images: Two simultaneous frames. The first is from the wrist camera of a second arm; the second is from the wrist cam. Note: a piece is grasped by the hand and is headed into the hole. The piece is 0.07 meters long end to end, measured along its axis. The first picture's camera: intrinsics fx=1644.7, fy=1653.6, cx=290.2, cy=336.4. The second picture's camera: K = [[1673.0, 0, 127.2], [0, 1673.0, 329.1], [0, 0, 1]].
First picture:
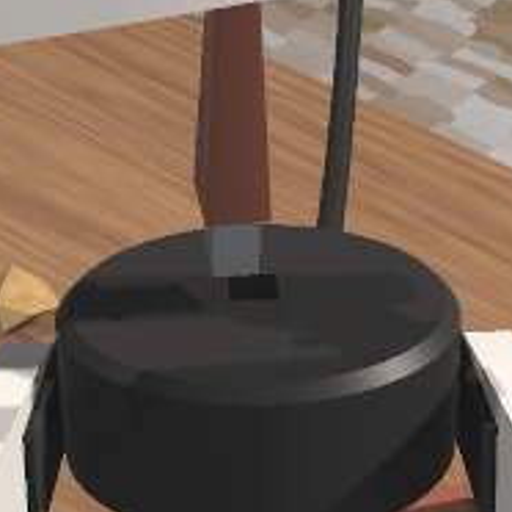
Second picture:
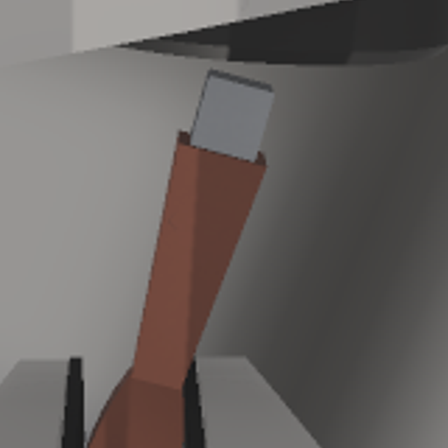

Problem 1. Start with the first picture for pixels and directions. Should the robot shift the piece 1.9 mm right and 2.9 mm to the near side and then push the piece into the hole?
Not yet. That move goes the wrong way. Tilt the piece's tail end 11° to the far side, pivoting on its tip. Roll it 7° clockwise, as seen from its tail end. Move the piece 1.9 mm right and 2.9 mm to the far side. Then guide it straight in.
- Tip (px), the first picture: [231, 258]
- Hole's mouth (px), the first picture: [251, 285]
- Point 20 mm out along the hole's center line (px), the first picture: [247, 95]
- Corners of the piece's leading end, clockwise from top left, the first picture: [204, 242], [248, 238], [258, 275], [213, 278]
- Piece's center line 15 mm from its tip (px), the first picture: [232, 125]
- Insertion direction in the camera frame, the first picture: [0.01, 0.90, 0.44]
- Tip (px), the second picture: [241, 80]
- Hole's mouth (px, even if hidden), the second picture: [271, 33]
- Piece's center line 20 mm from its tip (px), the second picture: [185, 275]
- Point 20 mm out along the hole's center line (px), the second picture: [252, 235]
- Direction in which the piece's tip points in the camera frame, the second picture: [0.26, -0.92, -0.31]
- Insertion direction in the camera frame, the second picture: [0.06, -0.95, -0.31]
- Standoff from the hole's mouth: 4.3 mm
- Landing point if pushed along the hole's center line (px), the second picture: [245, 35]
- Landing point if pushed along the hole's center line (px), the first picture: [232, 297]
